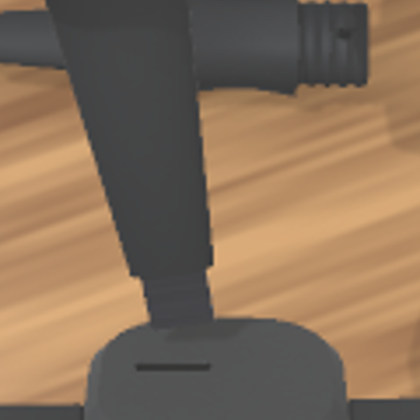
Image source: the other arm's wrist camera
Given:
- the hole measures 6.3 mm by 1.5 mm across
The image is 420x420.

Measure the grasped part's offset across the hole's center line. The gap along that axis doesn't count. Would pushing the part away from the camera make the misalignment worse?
Yes
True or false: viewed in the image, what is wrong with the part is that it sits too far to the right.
True
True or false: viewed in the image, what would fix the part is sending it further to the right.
False
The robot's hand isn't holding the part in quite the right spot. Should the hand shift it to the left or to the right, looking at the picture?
It should shift it to the left.
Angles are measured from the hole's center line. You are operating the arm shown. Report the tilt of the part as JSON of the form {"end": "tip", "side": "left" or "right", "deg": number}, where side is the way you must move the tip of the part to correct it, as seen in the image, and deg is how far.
{"end": "tip", "side": "left", "deg": 9}
